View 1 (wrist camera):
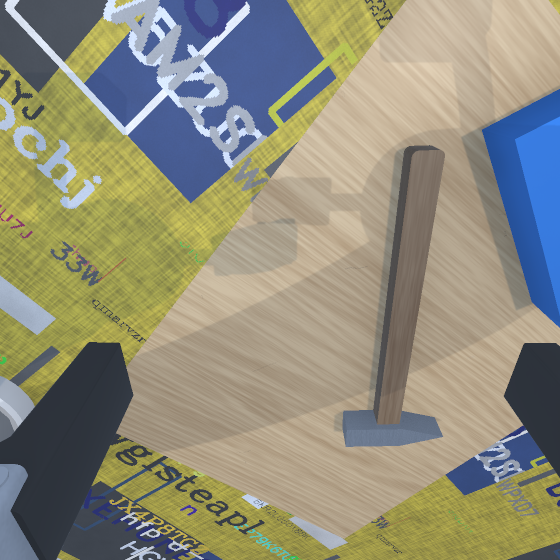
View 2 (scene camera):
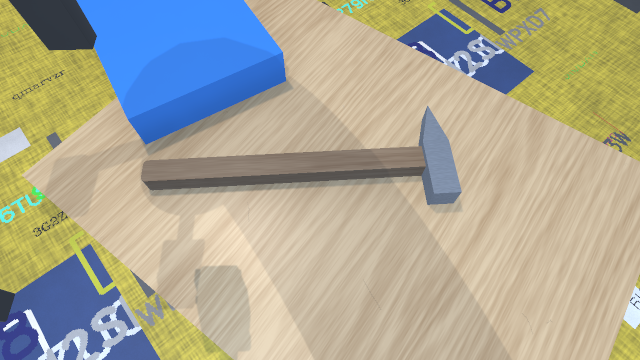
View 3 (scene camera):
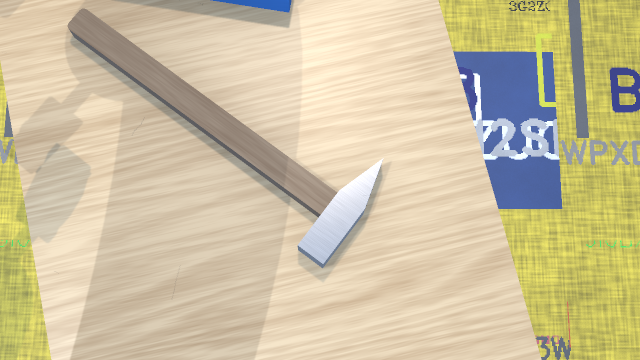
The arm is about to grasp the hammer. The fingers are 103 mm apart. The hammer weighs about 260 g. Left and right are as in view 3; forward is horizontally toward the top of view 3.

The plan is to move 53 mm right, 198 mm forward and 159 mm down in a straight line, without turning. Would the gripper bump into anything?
Yes
